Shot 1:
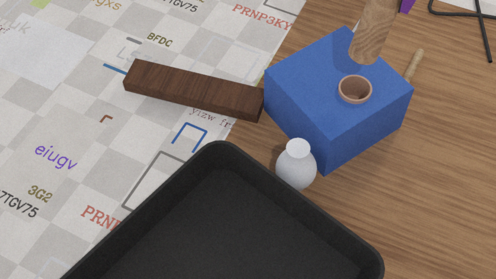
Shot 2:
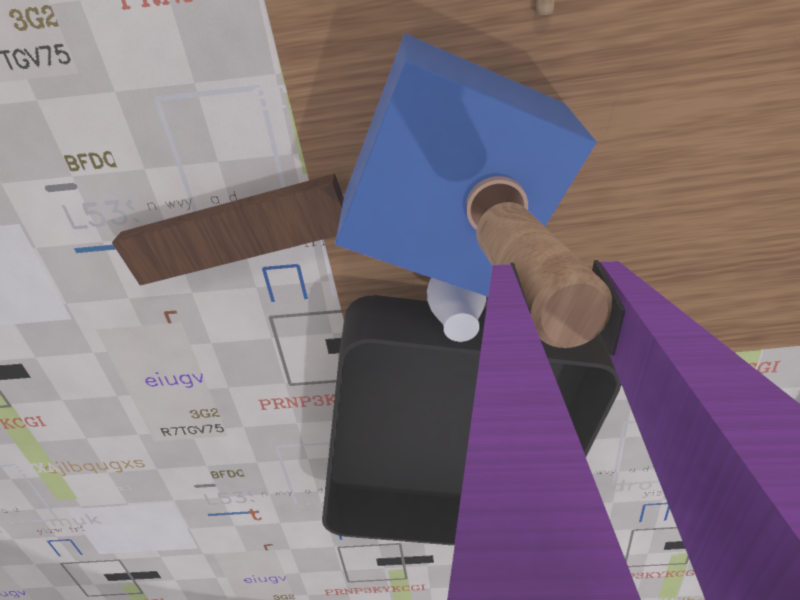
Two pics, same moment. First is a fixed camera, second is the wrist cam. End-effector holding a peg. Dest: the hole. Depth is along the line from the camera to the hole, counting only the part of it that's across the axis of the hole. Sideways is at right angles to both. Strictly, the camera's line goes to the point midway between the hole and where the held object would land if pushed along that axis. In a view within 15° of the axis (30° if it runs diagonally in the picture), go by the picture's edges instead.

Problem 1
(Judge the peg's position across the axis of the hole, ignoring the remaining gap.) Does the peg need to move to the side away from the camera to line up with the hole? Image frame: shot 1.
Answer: No
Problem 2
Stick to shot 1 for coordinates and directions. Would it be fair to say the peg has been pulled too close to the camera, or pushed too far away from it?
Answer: pushed
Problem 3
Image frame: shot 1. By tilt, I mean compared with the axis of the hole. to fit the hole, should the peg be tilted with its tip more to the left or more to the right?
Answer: right
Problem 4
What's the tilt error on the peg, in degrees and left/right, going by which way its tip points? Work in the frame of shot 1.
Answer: 8° left
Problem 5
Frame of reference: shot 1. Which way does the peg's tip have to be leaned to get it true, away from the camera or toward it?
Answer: Away
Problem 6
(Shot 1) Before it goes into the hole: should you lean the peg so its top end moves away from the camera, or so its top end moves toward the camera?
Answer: toward
